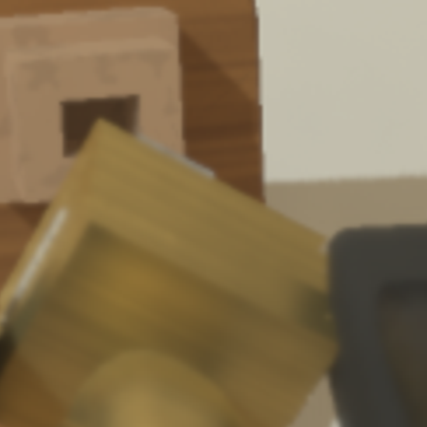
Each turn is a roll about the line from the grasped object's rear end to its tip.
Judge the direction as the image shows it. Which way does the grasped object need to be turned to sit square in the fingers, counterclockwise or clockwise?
counterclockwise

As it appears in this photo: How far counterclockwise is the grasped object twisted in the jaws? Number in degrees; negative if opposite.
-31.0

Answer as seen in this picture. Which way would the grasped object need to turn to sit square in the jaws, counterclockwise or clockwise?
counterclockwise
